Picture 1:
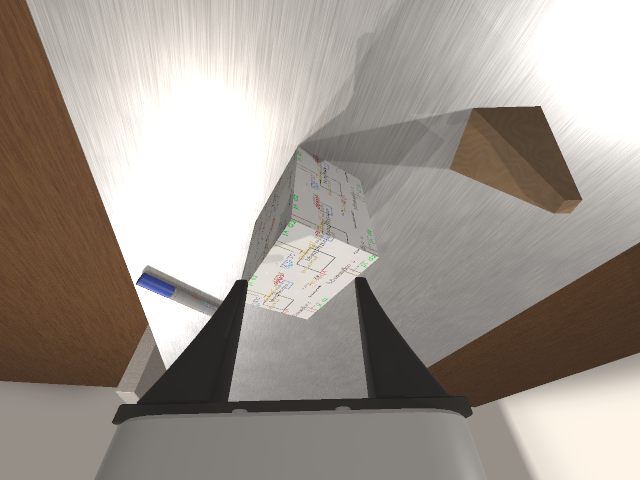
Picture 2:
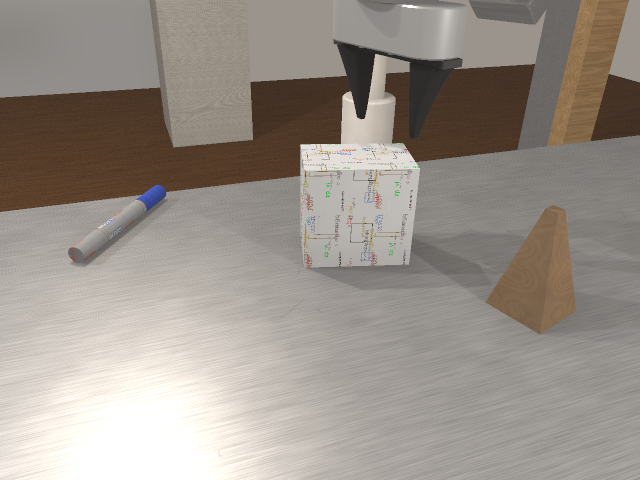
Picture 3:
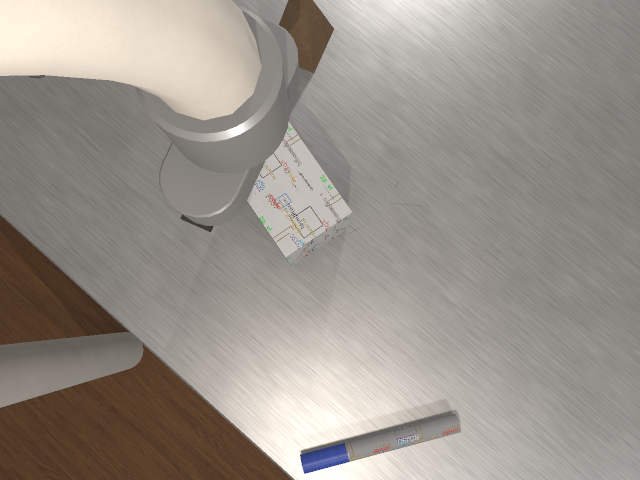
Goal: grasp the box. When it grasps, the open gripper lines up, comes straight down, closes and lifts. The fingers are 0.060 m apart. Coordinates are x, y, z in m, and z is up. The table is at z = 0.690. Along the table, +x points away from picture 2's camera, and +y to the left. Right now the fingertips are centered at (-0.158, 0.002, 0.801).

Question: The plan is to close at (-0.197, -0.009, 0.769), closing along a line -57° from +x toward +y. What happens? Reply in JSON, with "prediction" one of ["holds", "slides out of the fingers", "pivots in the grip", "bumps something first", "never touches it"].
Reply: {"prediction": "slides out of the fingers"}
